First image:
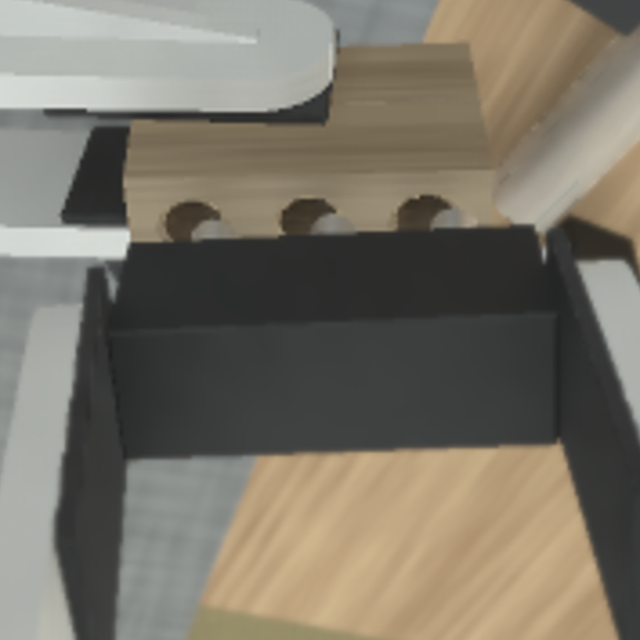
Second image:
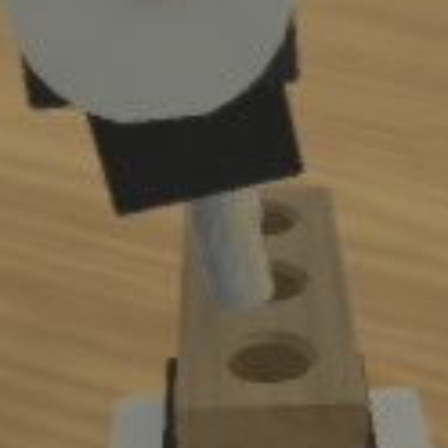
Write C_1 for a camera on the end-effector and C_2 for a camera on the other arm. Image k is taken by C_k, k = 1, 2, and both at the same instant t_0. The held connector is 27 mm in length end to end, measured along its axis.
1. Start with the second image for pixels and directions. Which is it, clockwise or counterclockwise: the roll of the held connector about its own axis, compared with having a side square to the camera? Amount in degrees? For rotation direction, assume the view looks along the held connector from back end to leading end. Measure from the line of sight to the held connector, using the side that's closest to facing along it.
3.5° clockwise
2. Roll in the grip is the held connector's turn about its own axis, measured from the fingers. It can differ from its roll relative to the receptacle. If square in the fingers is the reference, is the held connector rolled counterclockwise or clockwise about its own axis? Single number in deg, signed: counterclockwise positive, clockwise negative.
-0.5
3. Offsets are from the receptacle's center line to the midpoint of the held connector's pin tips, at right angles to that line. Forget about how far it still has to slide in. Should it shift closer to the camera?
Yes
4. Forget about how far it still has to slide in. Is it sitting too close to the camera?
No
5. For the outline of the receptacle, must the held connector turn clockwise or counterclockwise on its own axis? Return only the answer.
Clockwise
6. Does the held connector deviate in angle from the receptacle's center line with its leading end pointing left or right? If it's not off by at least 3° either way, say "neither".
Right
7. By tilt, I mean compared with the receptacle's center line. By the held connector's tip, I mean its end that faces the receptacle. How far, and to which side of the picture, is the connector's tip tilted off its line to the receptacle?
11.4° to the right
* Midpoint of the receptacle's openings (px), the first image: [309, 226]
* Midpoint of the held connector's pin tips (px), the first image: [333, 234]
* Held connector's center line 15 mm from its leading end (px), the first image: [333, 314]
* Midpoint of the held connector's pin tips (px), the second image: [235, 223]
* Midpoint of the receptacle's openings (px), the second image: [263, 280]
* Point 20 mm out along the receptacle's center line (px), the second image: [258, 46]
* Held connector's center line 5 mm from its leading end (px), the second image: [221, 169]
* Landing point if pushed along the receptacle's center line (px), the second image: [236, 267]
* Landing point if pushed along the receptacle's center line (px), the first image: [332, 209]
